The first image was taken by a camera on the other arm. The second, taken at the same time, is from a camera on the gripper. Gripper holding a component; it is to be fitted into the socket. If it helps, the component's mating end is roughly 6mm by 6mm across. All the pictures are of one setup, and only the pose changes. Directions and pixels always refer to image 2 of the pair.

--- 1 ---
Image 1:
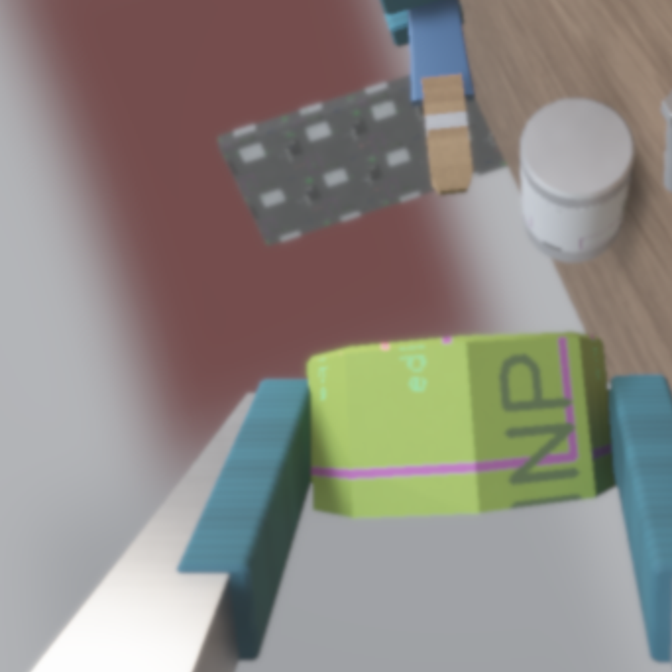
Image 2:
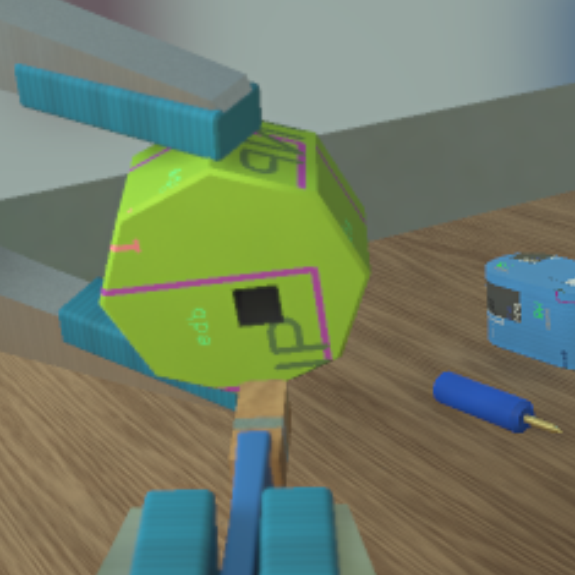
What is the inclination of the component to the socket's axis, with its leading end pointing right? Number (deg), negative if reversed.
3

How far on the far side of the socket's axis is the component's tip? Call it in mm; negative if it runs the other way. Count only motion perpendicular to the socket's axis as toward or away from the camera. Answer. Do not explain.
-1.9

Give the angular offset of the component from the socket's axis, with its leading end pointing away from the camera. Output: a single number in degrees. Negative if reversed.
2
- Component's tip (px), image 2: (267, 392)
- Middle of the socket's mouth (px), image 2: (258, 306)
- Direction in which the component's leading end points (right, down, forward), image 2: [0.11, -0.47, 0.87]

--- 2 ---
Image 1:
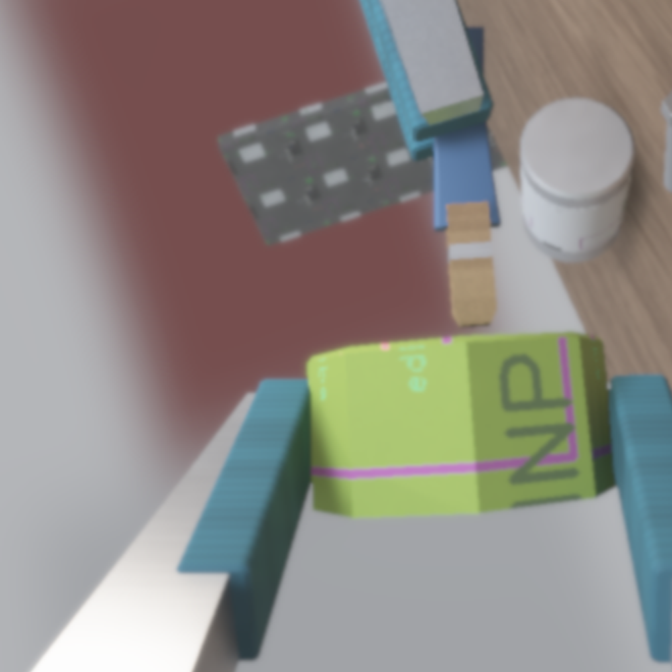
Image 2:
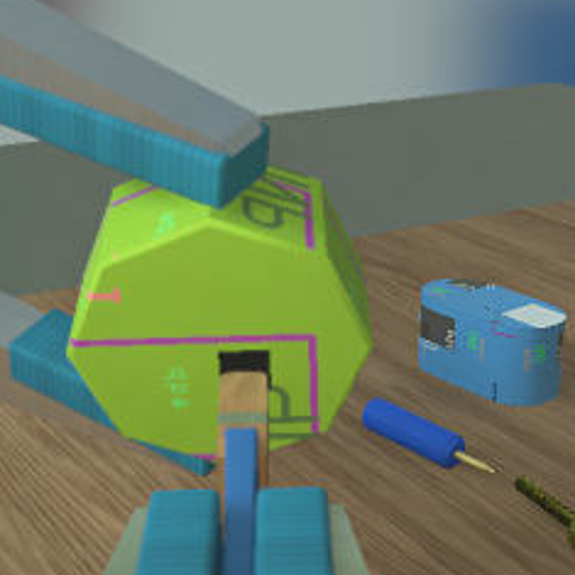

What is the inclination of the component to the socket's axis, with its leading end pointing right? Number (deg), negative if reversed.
0

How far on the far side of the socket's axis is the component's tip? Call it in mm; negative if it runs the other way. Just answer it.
0.0

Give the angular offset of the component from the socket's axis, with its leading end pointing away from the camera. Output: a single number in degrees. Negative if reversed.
0
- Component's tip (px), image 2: (244, 384)
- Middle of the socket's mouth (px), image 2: (245, 371)
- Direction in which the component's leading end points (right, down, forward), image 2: [0.04, -0.51, 0.86]
